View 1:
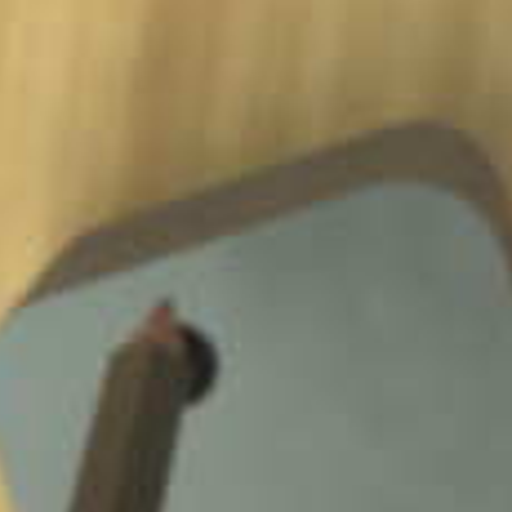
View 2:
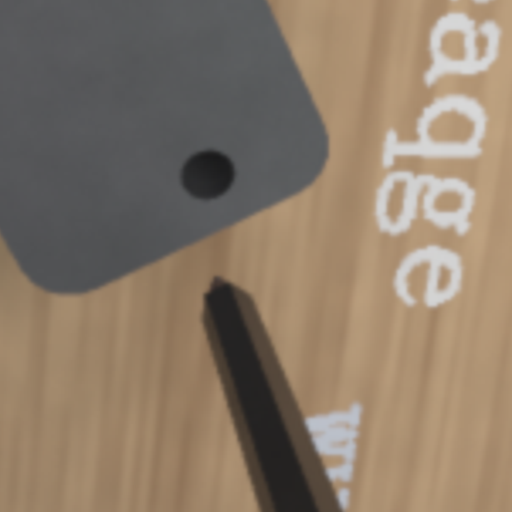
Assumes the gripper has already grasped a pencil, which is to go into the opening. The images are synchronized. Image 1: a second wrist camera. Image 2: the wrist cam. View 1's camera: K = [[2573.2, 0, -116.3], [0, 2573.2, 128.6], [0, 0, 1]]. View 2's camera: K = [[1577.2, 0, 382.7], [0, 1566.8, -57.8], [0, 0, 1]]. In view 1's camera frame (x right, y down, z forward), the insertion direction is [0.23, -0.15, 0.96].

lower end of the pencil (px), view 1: [167, 298]
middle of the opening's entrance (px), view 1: [174, 365]
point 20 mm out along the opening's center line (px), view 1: [143, 425]
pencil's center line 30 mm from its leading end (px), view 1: [122, 484]
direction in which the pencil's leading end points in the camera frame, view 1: [0.20, -0.38, 0.90]
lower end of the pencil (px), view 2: [216, 278]
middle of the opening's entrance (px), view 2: [207, 175]
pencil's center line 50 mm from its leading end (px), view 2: [263, 407]
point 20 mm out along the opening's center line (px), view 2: [227, 240]
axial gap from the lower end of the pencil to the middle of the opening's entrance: 13.7 mm
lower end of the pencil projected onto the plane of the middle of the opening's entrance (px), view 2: [203, 231]
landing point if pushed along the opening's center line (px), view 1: [187, 264]
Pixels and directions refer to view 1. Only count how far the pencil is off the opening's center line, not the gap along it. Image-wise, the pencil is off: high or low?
High
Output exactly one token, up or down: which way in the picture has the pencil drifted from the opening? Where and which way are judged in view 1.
up
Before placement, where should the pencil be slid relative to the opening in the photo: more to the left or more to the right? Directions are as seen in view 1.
It should be slid more to the left.
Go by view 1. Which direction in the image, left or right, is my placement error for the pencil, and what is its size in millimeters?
Right, 1.0 mm
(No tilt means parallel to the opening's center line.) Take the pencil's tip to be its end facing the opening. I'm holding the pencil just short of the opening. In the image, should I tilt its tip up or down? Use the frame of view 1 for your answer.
Down
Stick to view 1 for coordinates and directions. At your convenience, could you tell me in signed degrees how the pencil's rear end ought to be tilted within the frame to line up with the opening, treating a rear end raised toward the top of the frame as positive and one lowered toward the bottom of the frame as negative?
+14°
